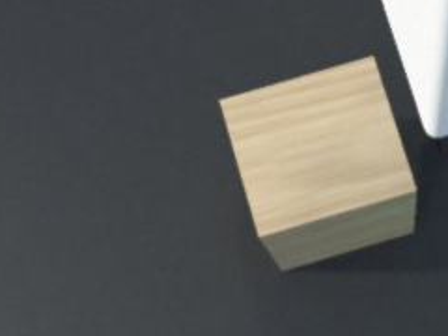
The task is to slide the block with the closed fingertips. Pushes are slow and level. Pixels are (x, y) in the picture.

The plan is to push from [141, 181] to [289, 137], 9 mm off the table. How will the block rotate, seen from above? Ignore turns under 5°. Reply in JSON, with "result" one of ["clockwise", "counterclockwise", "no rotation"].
{"result": "clockwise"}
